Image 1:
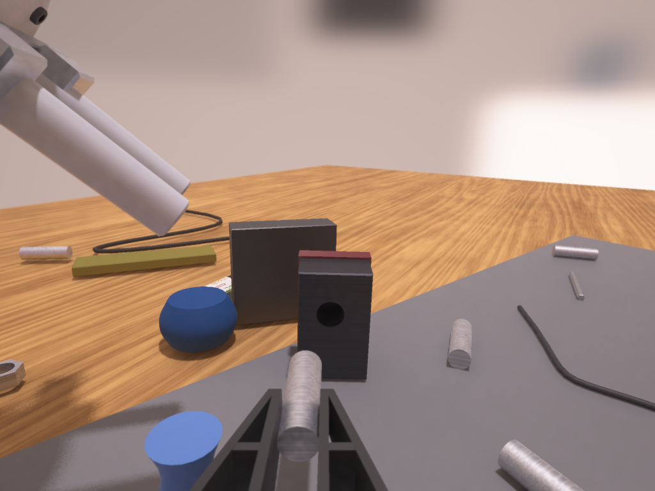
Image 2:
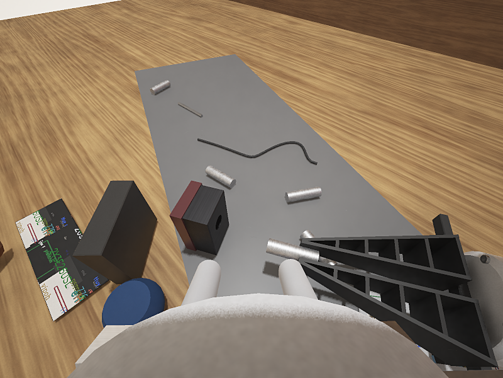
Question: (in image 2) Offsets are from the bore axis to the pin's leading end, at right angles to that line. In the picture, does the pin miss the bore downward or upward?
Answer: It misses downward in the picture.

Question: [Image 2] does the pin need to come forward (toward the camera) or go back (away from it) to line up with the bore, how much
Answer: back, 5 mm

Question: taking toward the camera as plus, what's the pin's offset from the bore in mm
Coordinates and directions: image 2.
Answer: +5 mm
